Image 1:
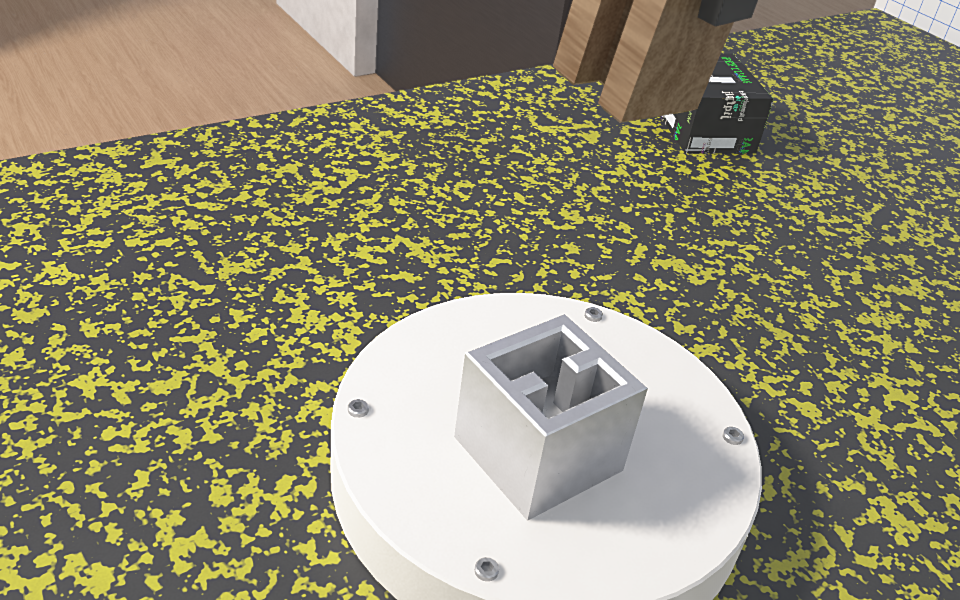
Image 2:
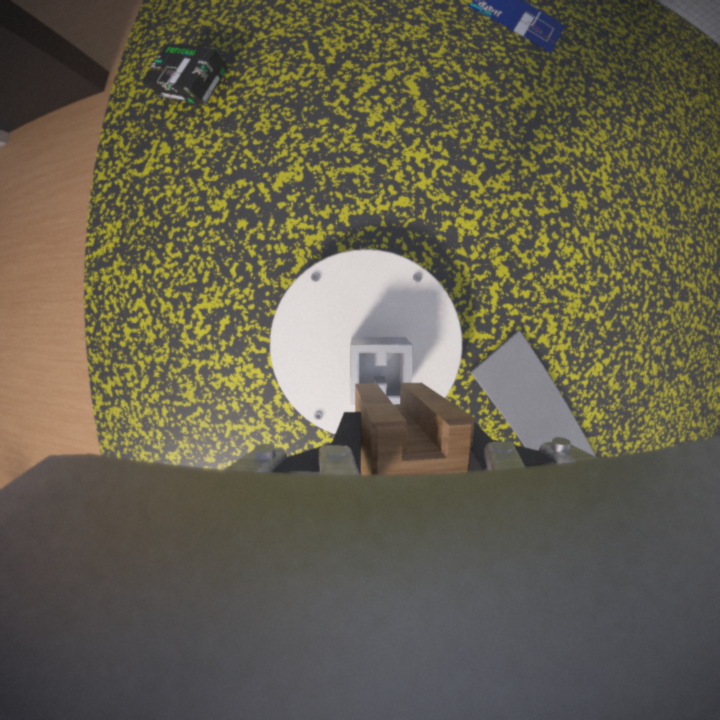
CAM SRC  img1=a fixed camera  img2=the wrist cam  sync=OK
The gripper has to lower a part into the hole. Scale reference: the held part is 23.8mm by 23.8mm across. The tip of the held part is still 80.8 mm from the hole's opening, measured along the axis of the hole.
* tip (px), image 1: x=623, y=92
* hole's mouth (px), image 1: x=556, y=369
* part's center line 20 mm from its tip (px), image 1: x=654, y=8
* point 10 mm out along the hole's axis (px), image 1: x=562, y=341
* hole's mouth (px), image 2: x=381, y=375
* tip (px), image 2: x=387, y=414
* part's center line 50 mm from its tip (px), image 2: x=423, y=470
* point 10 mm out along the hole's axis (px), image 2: x=382, y=379
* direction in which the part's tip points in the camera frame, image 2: [-0.09, -0.12, 0.99]
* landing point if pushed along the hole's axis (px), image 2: x=377, y=367
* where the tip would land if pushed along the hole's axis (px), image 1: x=564, y=359

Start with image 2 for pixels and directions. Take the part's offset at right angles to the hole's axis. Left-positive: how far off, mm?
1.9 mm

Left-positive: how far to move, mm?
-1.9 mm

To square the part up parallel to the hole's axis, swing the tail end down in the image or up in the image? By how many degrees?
down, 5 degrees

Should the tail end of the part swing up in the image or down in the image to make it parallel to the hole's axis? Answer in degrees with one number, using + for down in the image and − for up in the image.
5

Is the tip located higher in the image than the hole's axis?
yes

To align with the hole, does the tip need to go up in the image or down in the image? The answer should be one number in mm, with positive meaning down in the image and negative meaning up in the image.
4.7

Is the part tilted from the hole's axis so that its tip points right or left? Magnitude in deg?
left, 5 degrees

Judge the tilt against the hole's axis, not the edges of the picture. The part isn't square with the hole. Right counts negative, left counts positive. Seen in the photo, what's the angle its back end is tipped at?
-5°

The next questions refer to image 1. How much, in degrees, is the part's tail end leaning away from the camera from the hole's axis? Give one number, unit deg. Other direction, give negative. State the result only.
0

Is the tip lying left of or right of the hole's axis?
right

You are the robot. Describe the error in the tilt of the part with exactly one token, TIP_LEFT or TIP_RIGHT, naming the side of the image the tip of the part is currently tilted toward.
TIP_LEFT

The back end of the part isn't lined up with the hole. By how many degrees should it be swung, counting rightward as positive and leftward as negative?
-7°
